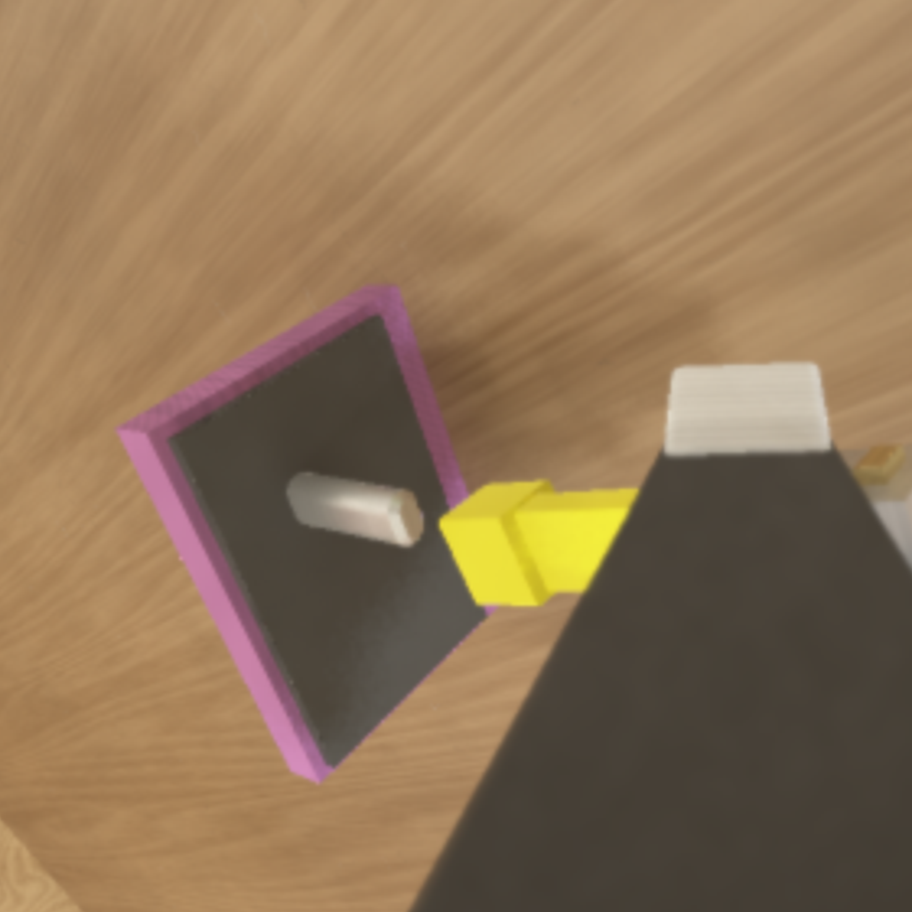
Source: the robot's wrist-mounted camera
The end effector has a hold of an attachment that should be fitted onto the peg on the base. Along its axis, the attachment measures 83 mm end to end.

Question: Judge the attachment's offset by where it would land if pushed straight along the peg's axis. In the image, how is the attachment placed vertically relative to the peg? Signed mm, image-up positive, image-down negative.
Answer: -1.7 mm
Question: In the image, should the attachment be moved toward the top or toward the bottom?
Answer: Top
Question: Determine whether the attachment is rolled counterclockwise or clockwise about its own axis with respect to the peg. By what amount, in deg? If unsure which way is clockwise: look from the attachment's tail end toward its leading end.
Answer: 3° clockwise
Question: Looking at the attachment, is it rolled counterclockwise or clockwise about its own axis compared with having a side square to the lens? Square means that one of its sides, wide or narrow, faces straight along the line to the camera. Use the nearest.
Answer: counterclockwise
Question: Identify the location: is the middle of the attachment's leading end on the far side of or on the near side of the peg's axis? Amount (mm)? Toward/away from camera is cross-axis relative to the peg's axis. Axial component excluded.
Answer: 0.8 mm to the far side
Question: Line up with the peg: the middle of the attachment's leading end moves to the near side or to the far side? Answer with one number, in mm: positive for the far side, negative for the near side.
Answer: -0.8
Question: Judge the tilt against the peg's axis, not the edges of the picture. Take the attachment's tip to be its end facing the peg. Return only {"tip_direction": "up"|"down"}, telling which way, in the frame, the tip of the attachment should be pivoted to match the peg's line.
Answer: {"tip_direction": "up"}
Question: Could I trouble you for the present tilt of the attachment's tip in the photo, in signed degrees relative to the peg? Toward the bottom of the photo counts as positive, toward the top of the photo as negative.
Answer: +8°
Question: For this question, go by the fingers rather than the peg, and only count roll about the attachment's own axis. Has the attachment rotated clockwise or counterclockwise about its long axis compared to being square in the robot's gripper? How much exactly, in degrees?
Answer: 1° counterclockwise
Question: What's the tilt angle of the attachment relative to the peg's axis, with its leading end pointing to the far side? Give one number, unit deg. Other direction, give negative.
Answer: +9
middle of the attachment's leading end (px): (482, 543)
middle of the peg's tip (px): (411, 519)
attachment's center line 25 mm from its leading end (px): (590, 541)
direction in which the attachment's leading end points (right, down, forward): [-0.76, 0.07, 0.65]
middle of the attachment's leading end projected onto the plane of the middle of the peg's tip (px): (412, 529)
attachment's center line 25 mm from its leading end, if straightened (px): (602, 568)
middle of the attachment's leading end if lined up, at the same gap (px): (481, 533)
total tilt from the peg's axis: 12°
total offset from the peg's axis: 1.9 mm
